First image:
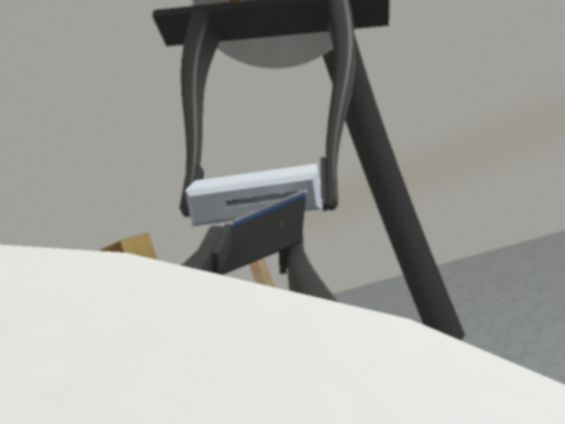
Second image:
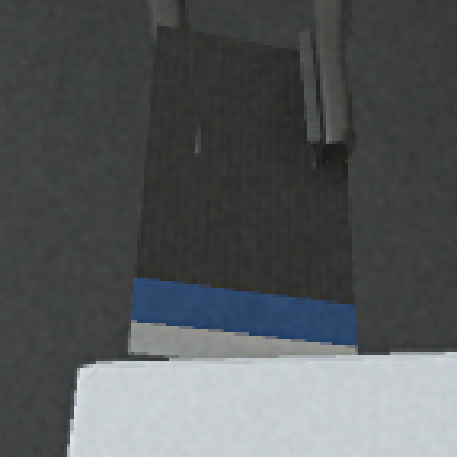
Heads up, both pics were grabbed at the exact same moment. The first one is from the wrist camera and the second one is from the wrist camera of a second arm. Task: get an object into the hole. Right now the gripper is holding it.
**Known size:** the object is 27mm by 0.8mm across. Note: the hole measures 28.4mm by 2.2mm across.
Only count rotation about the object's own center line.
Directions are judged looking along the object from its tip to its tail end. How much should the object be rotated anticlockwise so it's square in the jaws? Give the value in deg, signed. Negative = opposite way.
23
